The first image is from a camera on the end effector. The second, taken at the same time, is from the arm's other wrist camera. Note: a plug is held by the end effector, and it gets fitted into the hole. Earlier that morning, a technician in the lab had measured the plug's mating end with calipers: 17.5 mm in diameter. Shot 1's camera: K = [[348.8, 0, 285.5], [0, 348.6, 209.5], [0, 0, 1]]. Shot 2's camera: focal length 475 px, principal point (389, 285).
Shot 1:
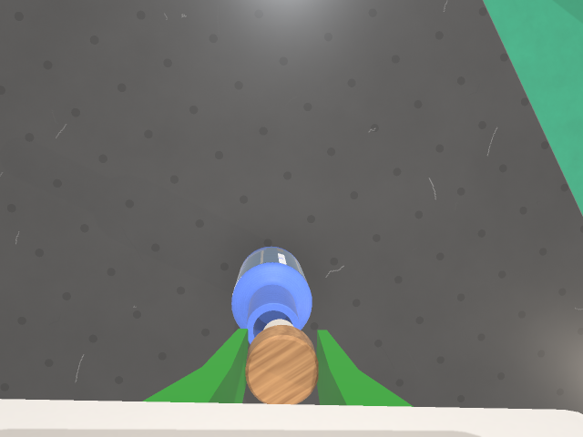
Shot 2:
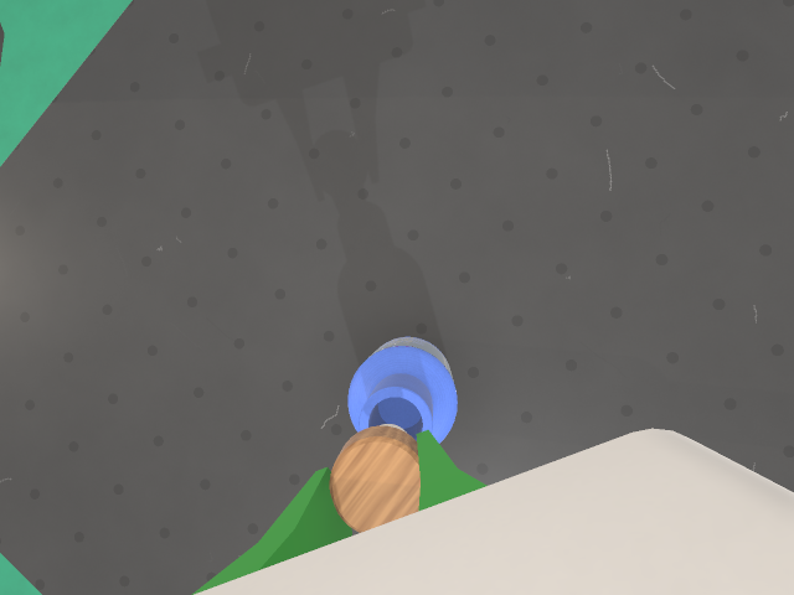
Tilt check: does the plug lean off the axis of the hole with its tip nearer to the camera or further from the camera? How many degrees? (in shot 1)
further, 1°
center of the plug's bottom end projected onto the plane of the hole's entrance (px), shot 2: (392, 435)
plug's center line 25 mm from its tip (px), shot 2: (380, 480)
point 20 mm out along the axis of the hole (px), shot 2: (390, 442)

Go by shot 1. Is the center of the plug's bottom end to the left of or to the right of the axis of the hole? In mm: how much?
right, 2.5 mm

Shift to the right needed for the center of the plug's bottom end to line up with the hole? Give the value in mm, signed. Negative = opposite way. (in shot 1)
-2.5
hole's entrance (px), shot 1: (273, 330)
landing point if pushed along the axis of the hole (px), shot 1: (278, 323)

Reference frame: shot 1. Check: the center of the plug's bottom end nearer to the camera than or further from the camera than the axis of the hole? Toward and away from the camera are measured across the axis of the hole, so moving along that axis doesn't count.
nearer
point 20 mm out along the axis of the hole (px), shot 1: (274, 351)
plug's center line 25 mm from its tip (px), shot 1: (282, 365)
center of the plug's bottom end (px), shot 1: (279, 336)
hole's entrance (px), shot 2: (395, 424)
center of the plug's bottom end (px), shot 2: (388, 447)
